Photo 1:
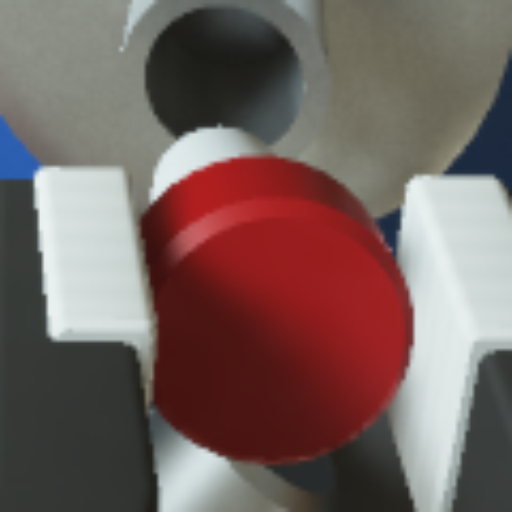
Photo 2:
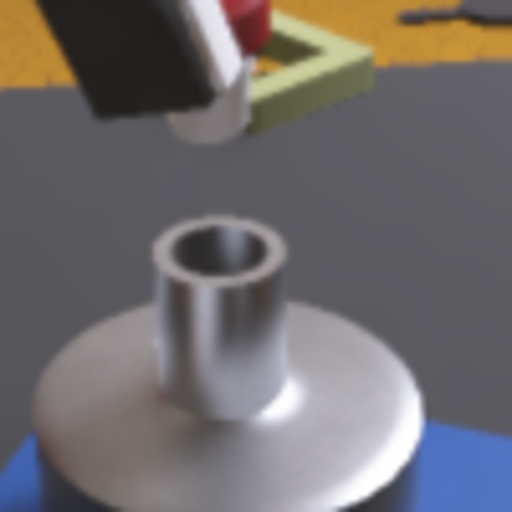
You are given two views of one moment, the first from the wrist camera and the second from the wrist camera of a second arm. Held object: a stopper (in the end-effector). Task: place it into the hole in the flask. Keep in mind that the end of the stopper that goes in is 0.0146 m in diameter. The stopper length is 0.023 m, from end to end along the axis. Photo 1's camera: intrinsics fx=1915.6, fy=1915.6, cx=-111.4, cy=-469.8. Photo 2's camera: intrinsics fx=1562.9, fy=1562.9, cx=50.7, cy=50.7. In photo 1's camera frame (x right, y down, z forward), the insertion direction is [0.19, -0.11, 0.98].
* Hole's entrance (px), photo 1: [223, 81]
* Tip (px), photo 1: [218, 190]
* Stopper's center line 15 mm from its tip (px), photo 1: [253, 280]
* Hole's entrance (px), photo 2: [218, 250]
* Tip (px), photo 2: [209, 120]
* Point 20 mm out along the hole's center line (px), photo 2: [214, 130]
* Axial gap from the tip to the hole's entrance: 21.5 mm
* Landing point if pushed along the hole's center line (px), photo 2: [214, 250]
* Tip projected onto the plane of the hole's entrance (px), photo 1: [223, 89]
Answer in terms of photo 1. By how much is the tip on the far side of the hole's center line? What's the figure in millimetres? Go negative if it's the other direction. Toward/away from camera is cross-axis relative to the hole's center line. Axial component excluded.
0.7
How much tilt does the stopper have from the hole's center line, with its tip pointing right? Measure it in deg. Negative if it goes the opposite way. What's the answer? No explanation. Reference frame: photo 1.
-11
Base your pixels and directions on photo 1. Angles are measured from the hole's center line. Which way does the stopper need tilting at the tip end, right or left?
Right
